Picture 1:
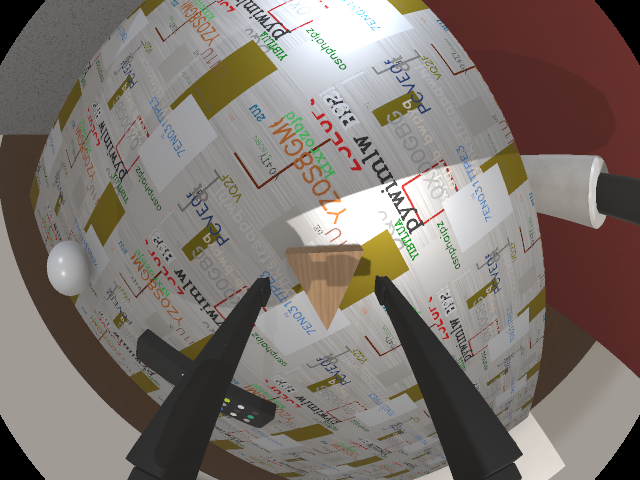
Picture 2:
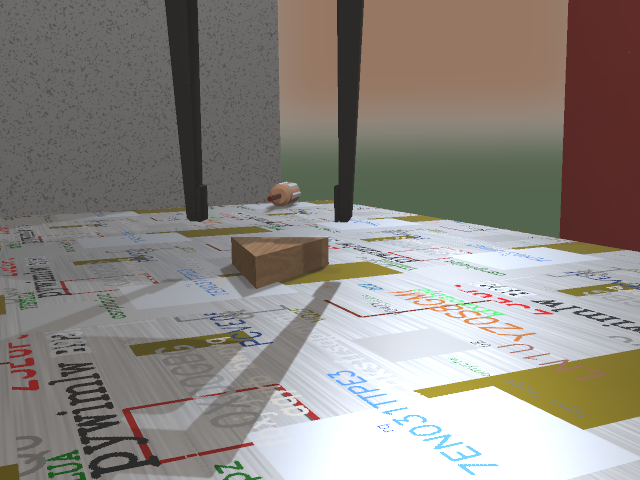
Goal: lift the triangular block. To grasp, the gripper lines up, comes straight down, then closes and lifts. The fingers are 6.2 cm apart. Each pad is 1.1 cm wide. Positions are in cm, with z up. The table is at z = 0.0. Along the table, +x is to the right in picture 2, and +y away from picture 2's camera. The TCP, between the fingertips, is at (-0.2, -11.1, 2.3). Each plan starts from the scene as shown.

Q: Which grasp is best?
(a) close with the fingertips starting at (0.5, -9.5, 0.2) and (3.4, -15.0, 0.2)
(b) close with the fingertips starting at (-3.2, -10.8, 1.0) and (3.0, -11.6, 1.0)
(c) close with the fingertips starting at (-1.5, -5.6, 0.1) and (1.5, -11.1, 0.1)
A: (b)

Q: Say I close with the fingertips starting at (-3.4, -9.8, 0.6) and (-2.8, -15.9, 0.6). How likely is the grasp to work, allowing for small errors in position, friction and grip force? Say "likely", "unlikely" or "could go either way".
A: unlikely

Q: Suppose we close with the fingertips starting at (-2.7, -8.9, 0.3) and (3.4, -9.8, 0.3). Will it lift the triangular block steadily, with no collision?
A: Yes

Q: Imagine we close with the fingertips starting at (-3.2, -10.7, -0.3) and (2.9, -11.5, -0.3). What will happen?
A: A finger hits the table on the way in.

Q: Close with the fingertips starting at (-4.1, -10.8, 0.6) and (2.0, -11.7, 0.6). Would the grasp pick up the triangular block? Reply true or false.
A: true

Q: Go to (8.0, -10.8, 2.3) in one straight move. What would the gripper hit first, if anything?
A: Nothing

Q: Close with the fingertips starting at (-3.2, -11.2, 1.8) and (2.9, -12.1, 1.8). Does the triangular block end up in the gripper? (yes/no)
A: no

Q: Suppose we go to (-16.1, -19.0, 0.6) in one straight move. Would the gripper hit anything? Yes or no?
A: Yes

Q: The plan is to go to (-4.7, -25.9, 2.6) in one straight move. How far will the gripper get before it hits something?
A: All the way

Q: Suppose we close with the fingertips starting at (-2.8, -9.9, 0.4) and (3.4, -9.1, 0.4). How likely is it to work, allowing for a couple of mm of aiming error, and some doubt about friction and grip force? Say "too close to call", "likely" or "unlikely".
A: too close to call
